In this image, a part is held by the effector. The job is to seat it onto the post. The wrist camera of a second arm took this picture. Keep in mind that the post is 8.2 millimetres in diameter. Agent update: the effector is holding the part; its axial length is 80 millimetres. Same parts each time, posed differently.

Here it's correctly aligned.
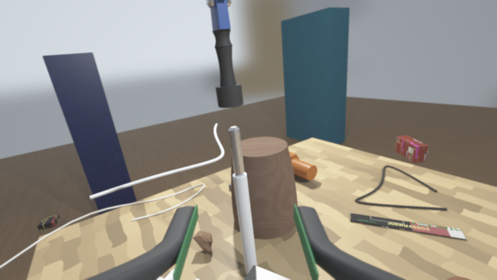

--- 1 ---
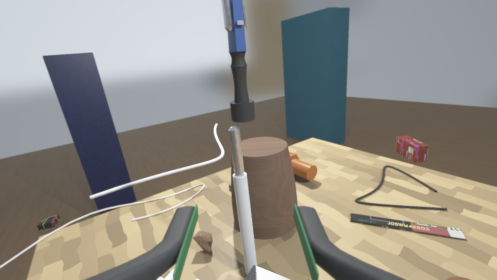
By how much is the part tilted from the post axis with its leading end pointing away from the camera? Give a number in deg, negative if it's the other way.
1.8
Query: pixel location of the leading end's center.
[243, 119]
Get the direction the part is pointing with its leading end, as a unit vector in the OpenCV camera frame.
[0.08, 0.93, 0.36]

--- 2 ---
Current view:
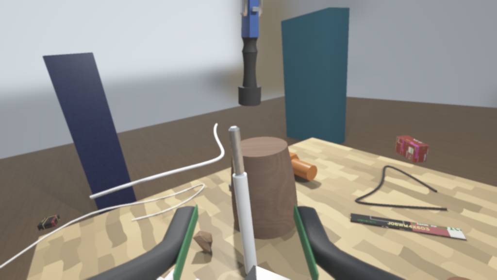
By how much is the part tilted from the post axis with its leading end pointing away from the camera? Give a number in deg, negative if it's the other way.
5.1
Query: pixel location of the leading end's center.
[249, 103]
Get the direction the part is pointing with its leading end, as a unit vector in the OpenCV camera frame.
[0.00, 0.91, 0.41]

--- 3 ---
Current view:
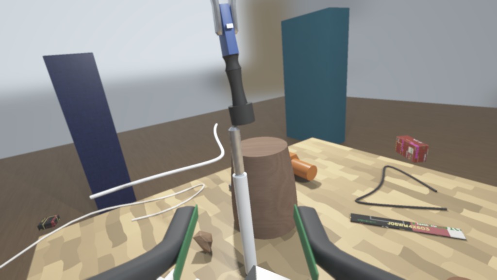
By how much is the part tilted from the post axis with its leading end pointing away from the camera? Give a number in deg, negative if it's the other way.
-3.6
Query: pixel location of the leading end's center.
[243, 122]
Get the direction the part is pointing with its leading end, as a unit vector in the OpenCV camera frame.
[0.18, 0.95, 0.27]

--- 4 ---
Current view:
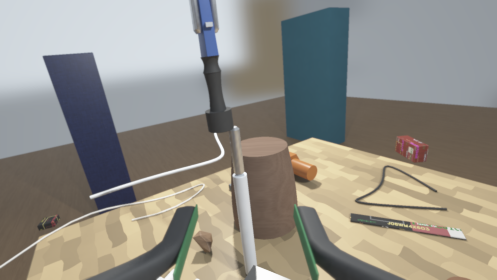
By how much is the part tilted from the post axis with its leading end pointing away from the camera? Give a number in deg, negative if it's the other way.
1.1
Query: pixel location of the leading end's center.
[221, 129]
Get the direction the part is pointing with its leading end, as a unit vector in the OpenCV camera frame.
[0.11, 0.93, 0.35]

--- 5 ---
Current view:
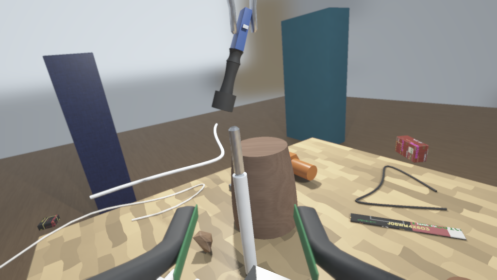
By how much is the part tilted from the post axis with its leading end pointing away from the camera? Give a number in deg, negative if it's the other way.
-8.4
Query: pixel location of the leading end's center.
[221, 109]
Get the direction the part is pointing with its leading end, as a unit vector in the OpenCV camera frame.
[-0.26, 0.95, 0.15]

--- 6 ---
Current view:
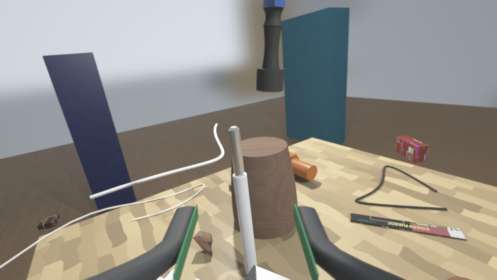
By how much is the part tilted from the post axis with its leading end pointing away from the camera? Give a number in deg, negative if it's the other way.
1.2
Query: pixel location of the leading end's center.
[269, 90]
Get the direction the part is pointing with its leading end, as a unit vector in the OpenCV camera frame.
[-0.02, 0.94, 0.35]

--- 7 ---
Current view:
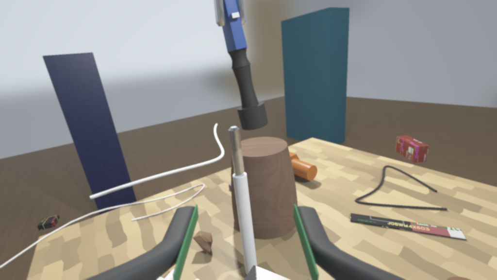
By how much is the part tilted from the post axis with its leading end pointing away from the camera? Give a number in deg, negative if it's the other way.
1.0
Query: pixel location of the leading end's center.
[255, 125]
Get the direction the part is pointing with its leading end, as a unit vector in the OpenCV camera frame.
[0.23, 0.91, 0.34]
